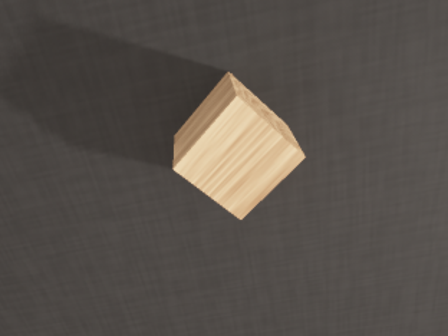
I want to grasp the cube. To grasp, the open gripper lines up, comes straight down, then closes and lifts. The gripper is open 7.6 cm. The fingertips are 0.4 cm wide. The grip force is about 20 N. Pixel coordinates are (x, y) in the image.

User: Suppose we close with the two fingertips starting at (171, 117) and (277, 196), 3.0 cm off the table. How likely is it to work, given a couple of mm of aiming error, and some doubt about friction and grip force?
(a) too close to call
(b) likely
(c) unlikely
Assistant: b
